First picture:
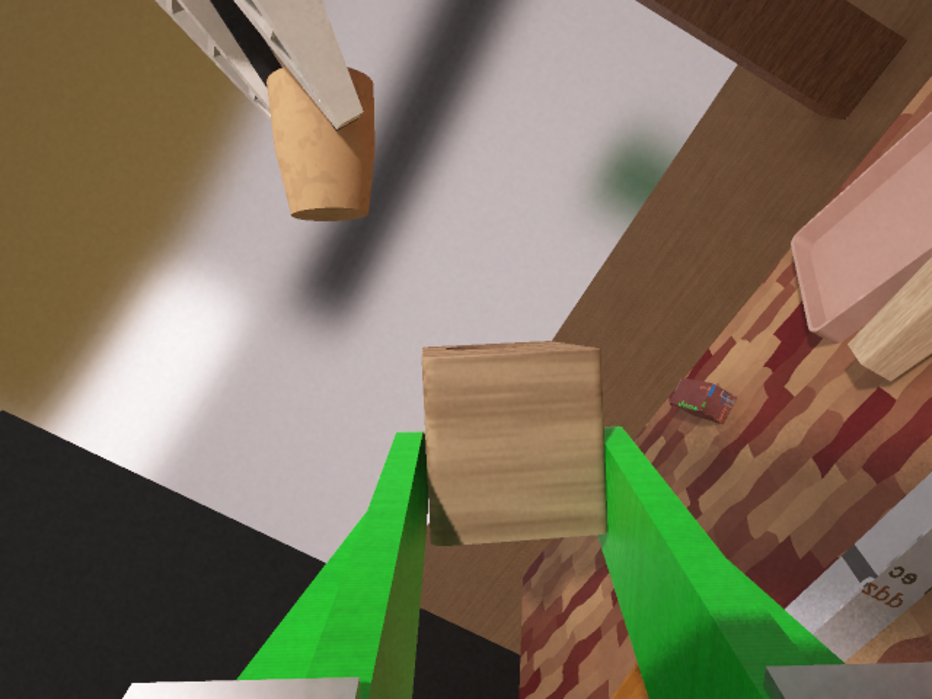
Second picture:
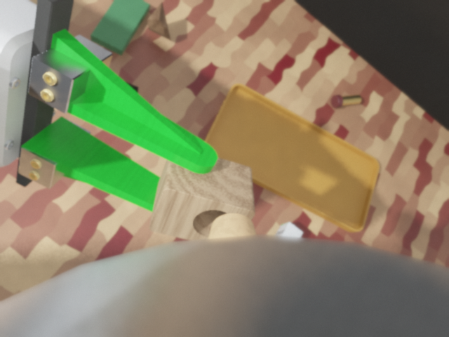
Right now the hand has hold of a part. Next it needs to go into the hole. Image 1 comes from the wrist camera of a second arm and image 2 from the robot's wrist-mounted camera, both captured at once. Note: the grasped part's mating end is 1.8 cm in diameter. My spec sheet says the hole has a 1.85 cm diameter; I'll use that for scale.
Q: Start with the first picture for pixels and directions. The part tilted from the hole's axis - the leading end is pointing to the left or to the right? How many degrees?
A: right, 1°
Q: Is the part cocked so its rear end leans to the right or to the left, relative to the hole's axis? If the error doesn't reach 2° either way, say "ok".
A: ok
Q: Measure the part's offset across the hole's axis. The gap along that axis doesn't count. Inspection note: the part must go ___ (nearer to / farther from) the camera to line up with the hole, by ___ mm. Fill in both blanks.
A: Farther from, 3.0 mm
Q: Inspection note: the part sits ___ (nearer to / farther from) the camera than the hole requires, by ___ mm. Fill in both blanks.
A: Nearer to, 3.0 mm
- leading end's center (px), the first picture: (330, 214)
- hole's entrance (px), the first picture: (492, 346)
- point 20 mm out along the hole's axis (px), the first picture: (487, 244)
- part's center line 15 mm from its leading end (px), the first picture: (324, 133)
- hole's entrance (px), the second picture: (213, 224)
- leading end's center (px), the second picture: (232, 228)
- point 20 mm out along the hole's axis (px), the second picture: (212, 263)
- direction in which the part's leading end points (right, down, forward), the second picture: [0.00, -0.64, 0.77]
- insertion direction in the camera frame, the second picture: [0.00, -0.65, 0.76]
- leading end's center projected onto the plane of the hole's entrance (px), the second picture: (231, 175)
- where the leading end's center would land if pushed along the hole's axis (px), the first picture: (337, 355)
